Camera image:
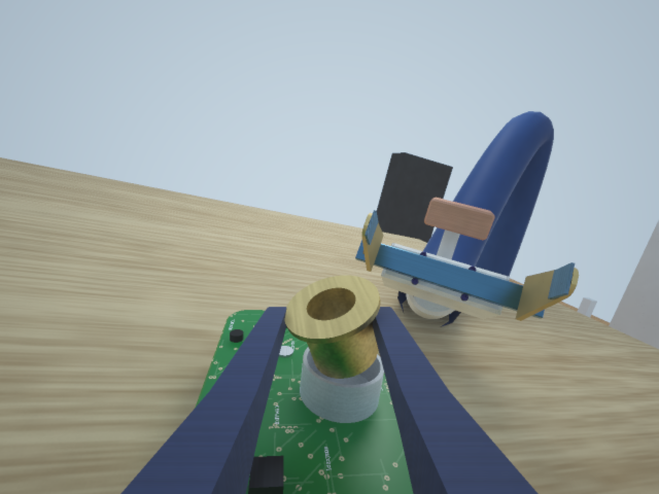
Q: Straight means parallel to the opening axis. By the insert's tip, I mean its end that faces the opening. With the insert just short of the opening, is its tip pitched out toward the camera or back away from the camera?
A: Back away from the camera

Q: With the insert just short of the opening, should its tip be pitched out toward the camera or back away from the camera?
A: Out toward the camera

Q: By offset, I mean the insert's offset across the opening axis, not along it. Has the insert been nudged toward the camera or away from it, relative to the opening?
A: Toward it

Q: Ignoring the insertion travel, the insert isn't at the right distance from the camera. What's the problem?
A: It's too close to the camera.

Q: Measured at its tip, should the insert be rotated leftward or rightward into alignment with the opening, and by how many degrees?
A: Leftward, 19°
